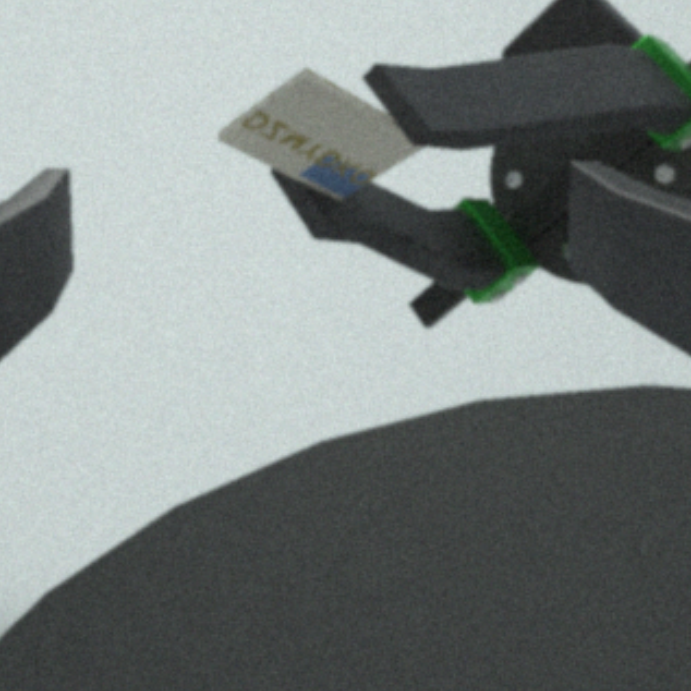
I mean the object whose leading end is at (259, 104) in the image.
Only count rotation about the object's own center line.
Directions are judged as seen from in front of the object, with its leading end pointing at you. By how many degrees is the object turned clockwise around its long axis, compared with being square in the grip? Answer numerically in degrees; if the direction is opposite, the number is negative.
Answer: 14
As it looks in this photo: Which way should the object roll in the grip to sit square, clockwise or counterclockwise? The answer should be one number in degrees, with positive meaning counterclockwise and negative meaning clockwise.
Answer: 14
